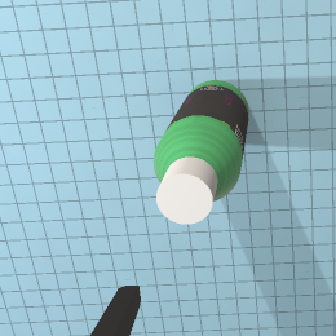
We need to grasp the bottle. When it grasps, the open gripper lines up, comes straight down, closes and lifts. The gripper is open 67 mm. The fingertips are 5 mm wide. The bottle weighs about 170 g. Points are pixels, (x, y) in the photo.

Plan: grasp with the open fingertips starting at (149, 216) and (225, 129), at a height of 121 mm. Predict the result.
It's held firmly, and lifts cleanly.
